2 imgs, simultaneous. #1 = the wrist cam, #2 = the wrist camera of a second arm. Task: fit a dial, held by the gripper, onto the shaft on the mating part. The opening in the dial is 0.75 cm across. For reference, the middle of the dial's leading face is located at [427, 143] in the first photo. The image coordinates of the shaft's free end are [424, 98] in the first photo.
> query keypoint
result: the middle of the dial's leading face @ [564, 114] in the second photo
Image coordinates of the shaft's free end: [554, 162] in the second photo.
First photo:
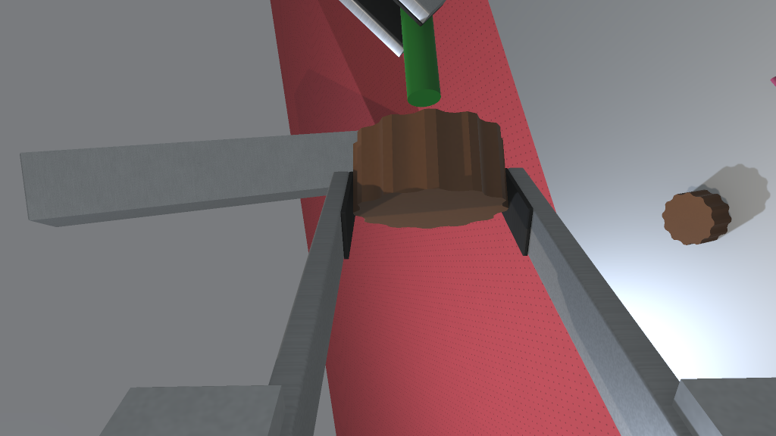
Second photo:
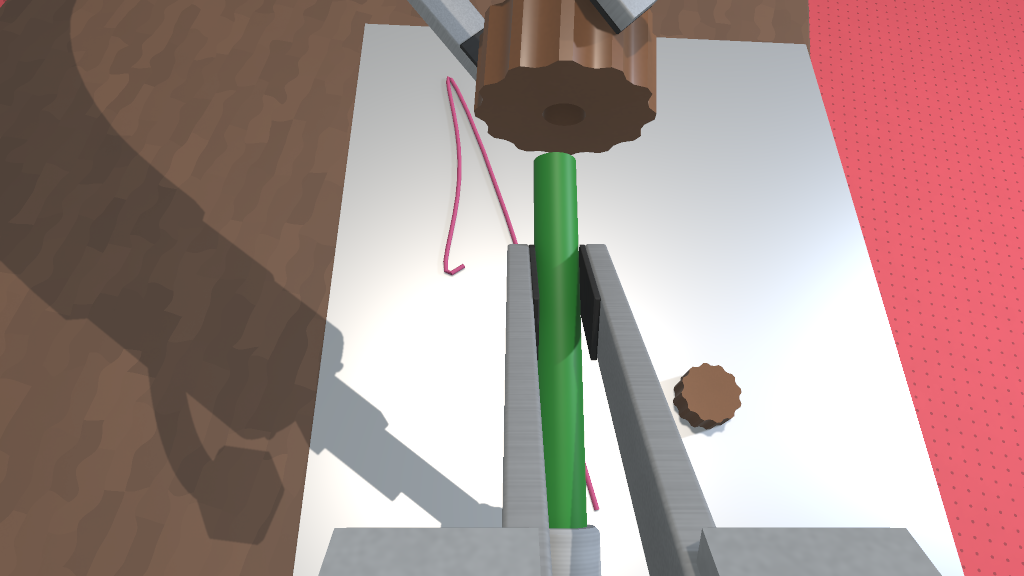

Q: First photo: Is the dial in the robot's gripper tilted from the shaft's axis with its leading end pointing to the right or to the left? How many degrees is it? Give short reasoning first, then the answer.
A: Leading end at [427, 143]
10 mm back along its center line: [429, 188]
If it were straight, that would be at [431, 187]
The difference has a component of 2.3 px to the left
At about 4.87 px/mm, that's 2.3 / 4.87 = 0.5 mm
Its tail end leans asin(0.5 / 10) = 3° that way, so its leading end points to the right
Answer: 3° right
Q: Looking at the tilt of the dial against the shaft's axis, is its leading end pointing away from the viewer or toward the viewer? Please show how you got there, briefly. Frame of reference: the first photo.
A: Leading end at [427, 143]
10 mm back along its center line: [429, 188]
If it were straight, that would be at [431, 187]
The difference has a component of 0.6 px away from the viewer
At about 1.64 px/mm, that's 0.6 / 1.64 = 0.4 mm
Its tail end leans asin(0.4 / 10) = 2° that way, so its leading end points toward the viewer
Answer: toward
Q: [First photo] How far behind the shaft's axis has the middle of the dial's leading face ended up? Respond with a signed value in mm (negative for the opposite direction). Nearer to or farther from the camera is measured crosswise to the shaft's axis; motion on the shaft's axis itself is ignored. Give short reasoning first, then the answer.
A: The first photo: leading end at [427, 143], shaft at [424, 98]
The second photo: leading end at [564, 114], shaft at [554, 162]
Let g be the gap along the axis, d the offset away from the first photo's camera, and s the offset to the right in the first photo
s ≈ -0.2 mm
In the first photo it looks 9.2 mm out along the axis: 0.86 g + 0.5 d = 9.2
In the second photo it looks 1.8 mm across the axis (right is positive): 0.82 d - 0.57 s = 1.8
Solving: g = 9.5 mm, d = 2.1 mm
Answer: 2.1
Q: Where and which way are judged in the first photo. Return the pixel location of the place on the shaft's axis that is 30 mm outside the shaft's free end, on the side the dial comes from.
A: [436, 234]
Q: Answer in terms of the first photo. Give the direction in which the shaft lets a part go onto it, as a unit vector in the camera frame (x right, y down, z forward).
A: [-0.06, -0.96, 0.28]
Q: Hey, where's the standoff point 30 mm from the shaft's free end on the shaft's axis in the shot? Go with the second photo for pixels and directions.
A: [551, 11]
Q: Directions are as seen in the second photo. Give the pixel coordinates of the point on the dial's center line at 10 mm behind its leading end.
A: [566, 64]
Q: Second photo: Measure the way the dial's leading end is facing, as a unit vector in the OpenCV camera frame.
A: [-0.06, 0.97, -0.25]
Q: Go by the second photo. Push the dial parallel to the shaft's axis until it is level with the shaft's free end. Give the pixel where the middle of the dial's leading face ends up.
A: [565, 164]
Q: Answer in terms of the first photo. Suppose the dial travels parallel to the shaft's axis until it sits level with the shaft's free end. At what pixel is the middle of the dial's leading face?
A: [423, 103]
